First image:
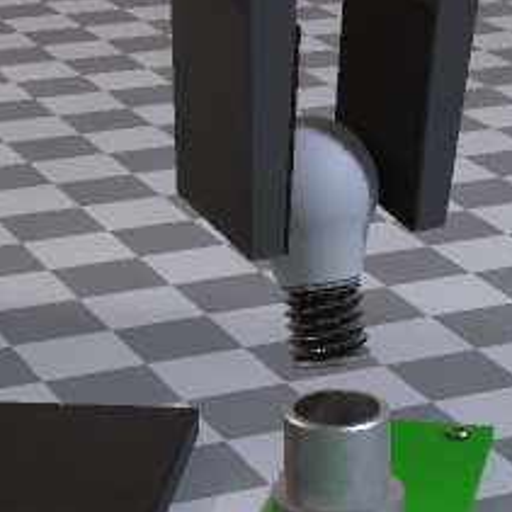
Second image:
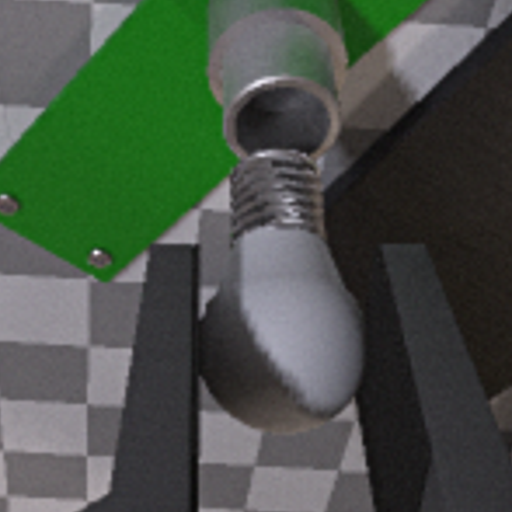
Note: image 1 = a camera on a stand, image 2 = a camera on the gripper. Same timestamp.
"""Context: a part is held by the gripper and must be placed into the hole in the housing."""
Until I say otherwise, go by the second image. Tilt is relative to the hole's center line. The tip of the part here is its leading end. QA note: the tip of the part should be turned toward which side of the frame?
Left
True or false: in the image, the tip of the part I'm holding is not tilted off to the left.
True
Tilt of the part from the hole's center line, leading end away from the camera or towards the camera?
towards
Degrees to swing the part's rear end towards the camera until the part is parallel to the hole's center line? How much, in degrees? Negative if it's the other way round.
15
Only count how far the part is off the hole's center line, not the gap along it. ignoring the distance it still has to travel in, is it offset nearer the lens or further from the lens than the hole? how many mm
further from the lens, 3.0 mm
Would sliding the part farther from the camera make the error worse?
Yes
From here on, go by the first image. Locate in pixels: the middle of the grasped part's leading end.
(331, 361)
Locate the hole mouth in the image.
(336, 407)
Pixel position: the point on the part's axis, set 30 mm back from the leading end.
(301, 151)
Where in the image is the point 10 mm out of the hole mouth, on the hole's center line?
(335, 342)
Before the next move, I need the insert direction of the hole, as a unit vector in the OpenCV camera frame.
[-0.02, 0.90, 0.44]
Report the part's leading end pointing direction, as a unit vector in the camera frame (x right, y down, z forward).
[0.12, 0.97, 0.23]
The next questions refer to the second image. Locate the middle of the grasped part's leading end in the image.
(275, 174)
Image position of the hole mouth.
(282, 127)
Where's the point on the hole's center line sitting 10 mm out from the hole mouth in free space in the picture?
(286, 176)
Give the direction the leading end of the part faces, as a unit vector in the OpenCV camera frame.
[0.03, -0.88, 0.47]
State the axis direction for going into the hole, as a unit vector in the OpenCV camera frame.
[0.04, -0.73, 0.68]
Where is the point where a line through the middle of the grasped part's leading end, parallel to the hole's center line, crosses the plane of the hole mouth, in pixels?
(273, 146)
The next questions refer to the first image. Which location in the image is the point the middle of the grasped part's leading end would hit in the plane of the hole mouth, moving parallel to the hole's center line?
(332, 399)
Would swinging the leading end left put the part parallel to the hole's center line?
yes
